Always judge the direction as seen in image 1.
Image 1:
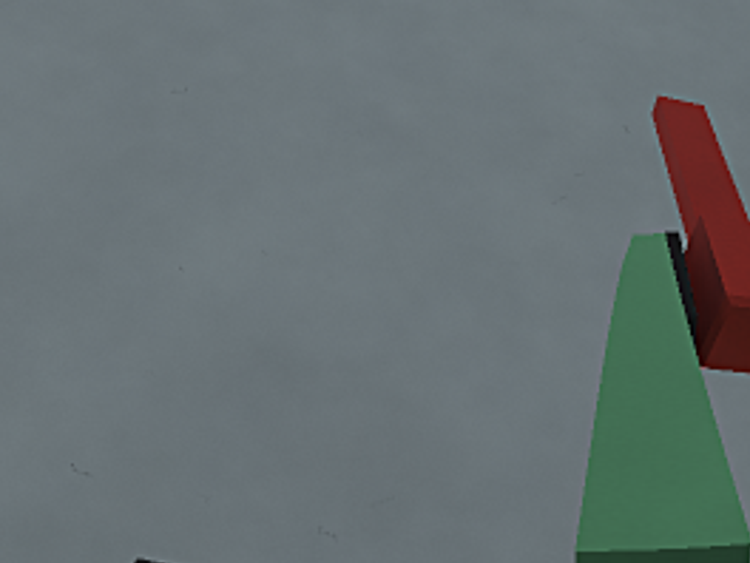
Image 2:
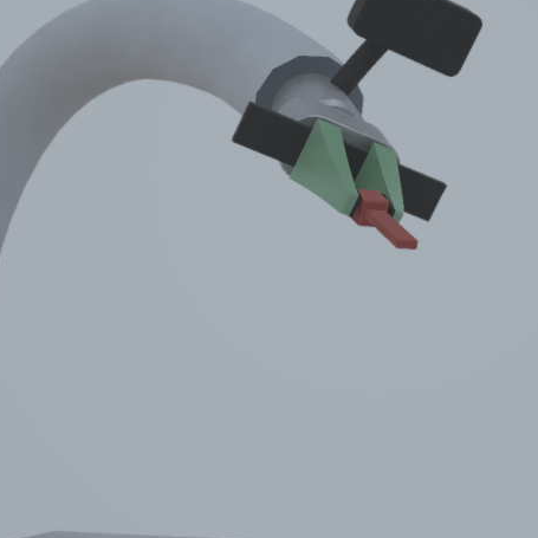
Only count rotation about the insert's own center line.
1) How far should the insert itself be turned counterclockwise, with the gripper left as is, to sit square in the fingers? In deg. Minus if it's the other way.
17
